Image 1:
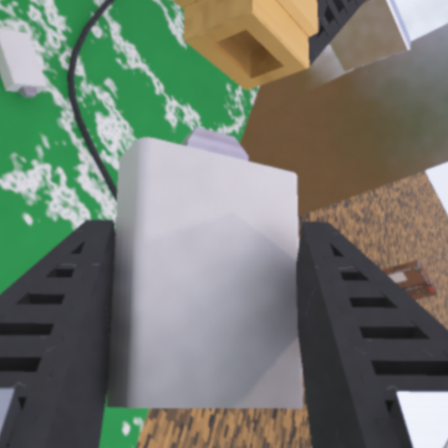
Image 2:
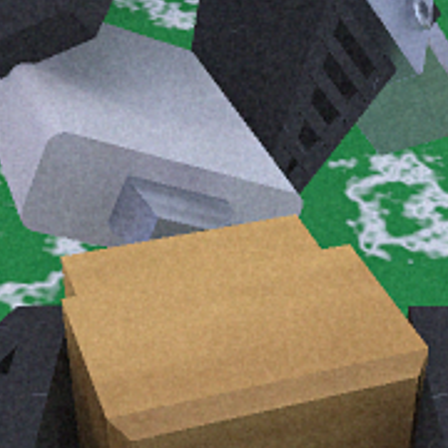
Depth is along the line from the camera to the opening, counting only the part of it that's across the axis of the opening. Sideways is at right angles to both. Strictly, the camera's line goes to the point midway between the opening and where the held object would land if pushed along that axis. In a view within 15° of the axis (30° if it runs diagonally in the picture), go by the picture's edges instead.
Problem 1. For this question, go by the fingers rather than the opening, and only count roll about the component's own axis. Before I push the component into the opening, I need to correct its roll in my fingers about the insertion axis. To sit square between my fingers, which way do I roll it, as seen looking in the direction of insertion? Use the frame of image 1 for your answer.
Counterclockwise

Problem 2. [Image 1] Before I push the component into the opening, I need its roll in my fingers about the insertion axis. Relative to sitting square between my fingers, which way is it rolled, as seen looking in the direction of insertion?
Clockwise

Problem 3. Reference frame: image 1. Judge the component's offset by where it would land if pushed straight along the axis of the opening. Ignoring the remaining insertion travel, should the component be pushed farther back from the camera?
Yes.

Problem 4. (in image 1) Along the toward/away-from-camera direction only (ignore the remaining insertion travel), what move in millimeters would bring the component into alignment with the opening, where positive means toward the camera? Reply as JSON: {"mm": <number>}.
{"mm": -1.5}

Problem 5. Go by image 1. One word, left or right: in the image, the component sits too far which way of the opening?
left

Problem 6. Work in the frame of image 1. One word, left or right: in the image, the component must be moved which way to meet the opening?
right

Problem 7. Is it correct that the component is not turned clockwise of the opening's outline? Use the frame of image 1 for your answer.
Yes

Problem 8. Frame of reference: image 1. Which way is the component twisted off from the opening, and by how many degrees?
Counterclockwise, 25°
